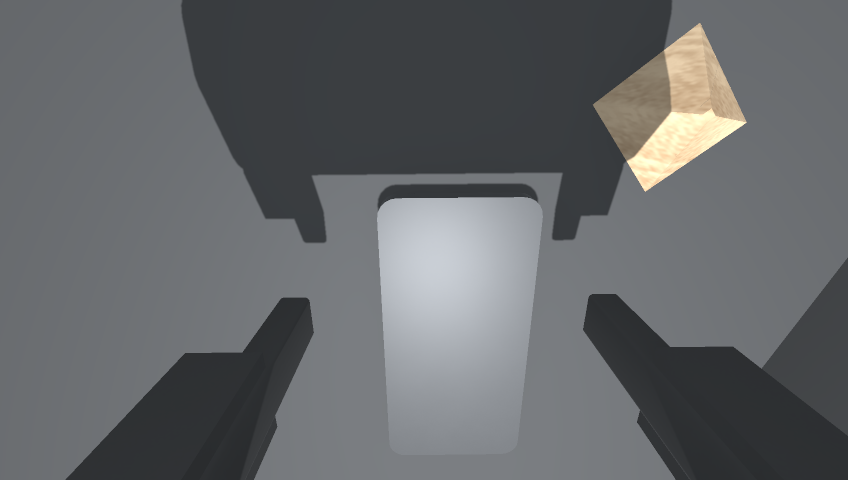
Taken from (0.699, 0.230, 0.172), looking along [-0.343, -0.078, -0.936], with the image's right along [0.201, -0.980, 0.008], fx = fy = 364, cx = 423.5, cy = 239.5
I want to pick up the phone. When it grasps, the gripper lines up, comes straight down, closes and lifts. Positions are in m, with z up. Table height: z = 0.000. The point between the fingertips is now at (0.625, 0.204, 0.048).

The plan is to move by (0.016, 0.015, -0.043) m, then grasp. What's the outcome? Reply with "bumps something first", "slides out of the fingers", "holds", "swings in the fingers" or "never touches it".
bumps something first
